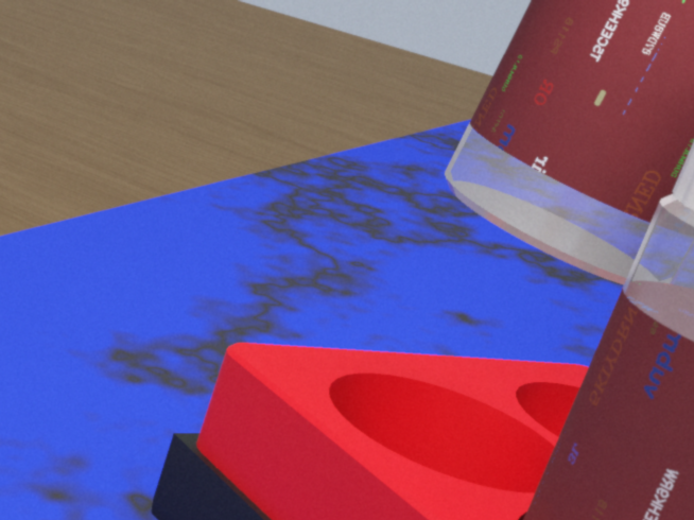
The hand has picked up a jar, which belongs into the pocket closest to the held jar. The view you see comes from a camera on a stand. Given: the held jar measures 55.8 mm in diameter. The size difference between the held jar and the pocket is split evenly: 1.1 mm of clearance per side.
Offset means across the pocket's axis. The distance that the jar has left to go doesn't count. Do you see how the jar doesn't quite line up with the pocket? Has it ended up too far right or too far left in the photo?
It's ended up too far right.

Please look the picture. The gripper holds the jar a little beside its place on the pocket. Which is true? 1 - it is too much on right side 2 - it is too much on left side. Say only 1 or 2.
1

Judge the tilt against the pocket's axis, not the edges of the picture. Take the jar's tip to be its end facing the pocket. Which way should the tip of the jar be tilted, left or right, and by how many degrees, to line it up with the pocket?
Right, 7 degrees

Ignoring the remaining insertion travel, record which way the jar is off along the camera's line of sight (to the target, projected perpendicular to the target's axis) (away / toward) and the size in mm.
Away, 12 mm

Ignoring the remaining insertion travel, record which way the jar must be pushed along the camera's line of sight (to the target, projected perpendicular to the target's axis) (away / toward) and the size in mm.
Toward, 12 mm

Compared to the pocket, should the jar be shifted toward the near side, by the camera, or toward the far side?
Toward the near side, 12 mm.
